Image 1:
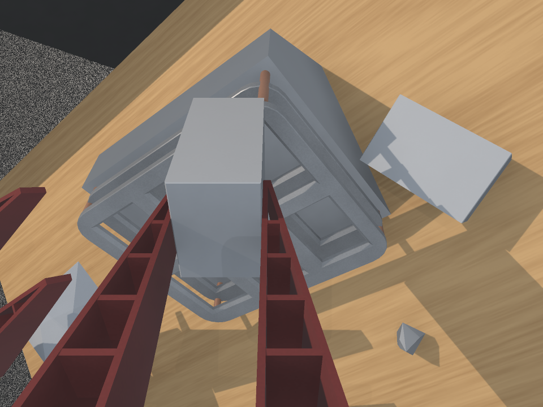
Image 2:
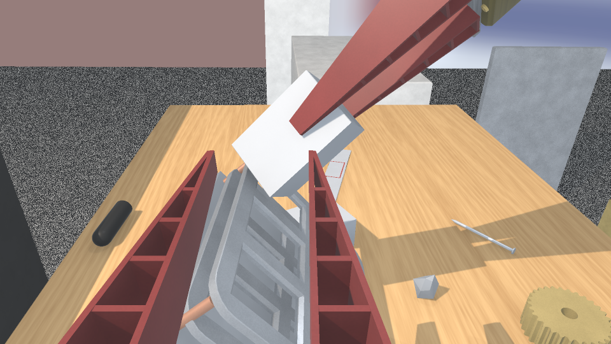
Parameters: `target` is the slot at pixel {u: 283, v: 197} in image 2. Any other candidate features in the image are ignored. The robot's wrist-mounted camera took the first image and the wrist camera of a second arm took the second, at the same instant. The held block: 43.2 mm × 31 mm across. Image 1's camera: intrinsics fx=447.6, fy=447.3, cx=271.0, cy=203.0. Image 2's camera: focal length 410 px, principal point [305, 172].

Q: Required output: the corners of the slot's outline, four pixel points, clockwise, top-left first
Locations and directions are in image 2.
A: [263, 165], [304, 205], [303, 231], [258, 188]
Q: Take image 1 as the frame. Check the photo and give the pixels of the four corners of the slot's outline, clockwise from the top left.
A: [211, 155], [262, 123], [314, 183], [265, 209]
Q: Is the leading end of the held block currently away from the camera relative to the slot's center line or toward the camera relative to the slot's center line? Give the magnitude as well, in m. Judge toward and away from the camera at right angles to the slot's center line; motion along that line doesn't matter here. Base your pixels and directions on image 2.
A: toward, 0.0089 m
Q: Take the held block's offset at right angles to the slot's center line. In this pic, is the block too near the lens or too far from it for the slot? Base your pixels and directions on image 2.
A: Too near
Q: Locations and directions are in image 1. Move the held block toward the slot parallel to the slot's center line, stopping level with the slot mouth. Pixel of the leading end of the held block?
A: [232, 137]
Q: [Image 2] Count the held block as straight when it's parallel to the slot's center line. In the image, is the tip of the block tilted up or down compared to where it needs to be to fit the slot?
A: down
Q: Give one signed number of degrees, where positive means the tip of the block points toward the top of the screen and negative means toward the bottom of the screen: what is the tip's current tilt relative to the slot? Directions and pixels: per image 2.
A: -5
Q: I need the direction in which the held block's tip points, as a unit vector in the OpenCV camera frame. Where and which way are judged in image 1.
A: [0.00, -0.60, 0.80]
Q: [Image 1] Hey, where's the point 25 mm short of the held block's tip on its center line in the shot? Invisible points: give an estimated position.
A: [227, 169]
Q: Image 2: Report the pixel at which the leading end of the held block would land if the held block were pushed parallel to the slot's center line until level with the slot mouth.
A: [258, 174]
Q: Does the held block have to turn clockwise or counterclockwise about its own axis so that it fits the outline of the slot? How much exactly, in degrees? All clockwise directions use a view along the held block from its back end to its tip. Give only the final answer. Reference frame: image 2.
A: counterclockwise, 37°
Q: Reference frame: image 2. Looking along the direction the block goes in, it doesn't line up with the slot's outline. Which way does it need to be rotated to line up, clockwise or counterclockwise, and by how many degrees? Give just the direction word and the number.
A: counterclockwise 37
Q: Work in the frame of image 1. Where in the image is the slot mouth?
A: [264, 169]
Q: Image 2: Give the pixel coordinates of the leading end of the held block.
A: [261, 171]
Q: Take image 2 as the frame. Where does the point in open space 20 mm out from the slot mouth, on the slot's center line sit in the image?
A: [305, 181]
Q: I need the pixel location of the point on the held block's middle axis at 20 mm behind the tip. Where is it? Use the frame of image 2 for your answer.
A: [282, 151]
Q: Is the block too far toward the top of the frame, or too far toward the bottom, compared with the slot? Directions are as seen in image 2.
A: Too far toward the top
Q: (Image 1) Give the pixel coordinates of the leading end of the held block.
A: [231, 140]
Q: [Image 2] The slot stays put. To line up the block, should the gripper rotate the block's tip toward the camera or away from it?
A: Rotate the tip 4° away from the camera.
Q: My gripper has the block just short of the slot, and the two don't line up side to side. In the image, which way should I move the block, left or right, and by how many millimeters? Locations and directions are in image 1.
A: Right, 17.3 mm
